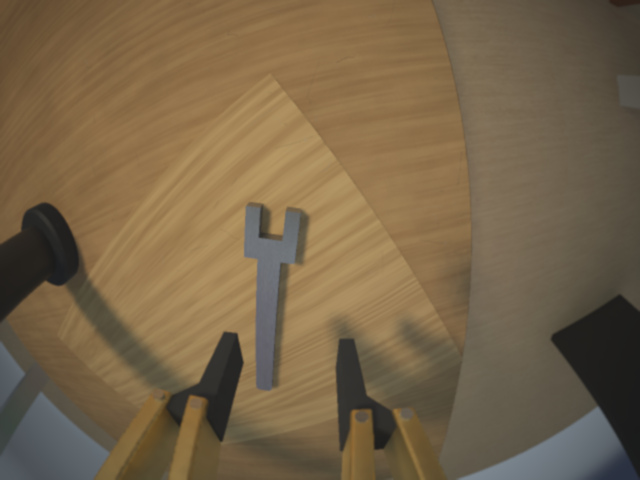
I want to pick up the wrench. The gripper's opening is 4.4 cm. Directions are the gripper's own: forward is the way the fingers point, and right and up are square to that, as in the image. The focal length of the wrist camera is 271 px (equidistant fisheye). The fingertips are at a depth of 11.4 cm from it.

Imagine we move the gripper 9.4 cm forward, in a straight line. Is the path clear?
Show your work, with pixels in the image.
Path of the gripper's tip: (288, 352) to (301, 256)
Height above the table: 8.9 cm to -0.5 cm
After 8.0 cm, a finger hits the wrench at (267, 251).
Answer: No.

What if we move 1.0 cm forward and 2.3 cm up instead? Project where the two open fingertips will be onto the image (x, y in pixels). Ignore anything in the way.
(238, 296) and (339, 301)

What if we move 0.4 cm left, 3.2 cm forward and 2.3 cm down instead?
(251, 335) and (324, 340)

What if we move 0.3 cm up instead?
(240, 344) and (337, 350)

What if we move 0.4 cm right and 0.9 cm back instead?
(245, 364) and (348, 370)

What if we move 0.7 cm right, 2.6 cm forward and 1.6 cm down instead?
(267, 335) and (345, 338)

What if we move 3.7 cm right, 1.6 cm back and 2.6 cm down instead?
(319, 412) and (408, 408)

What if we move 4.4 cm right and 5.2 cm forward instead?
(333, 289) and (403, 290)

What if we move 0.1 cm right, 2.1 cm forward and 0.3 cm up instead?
(251, 315) and (338, 319)
